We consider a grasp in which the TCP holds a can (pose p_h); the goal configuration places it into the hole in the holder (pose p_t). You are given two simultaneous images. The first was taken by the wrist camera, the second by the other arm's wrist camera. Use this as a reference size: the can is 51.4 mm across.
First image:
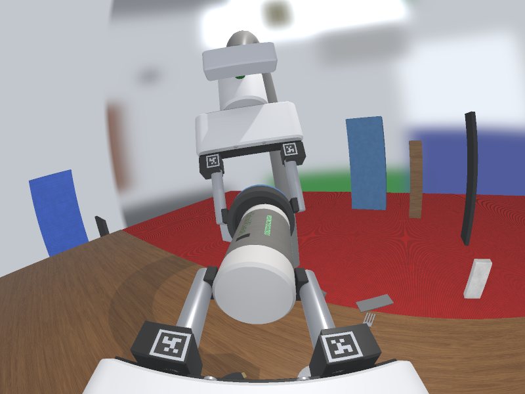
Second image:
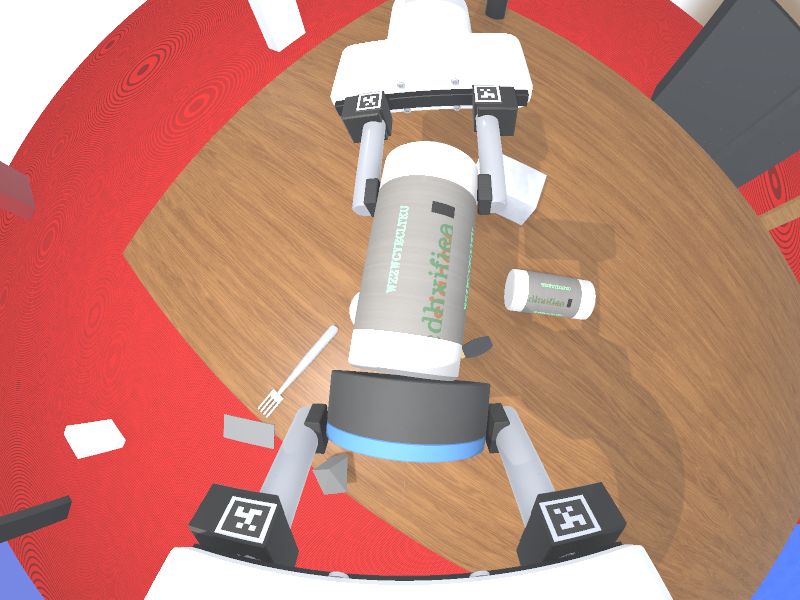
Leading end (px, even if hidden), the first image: (265, 226)
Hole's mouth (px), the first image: (260, 223)
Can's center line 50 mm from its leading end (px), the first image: (261, 250)
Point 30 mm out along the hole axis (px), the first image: (259, 236)
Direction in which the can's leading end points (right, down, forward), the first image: [0.06, -0.26, 0.96]
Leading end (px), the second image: (402, 373)
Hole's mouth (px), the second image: (411, 378)
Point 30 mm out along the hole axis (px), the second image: (416, 313)
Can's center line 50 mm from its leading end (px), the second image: (417, 270)
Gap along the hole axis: 1.5 mm
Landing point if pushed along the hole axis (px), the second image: (402, 376)
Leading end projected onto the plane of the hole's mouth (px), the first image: (265, 226)
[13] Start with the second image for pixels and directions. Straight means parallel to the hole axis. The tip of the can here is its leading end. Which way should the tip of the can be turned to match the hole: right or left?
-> Right
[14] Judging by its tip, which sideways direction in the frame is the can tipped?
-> Left
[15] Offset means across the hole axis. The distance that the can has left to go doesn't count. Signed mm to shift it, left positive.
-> -4.2 mm
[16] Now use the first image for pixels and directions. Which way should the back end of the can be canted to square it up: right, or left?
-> It should be canted right.
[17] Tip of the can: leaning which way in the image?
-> Right
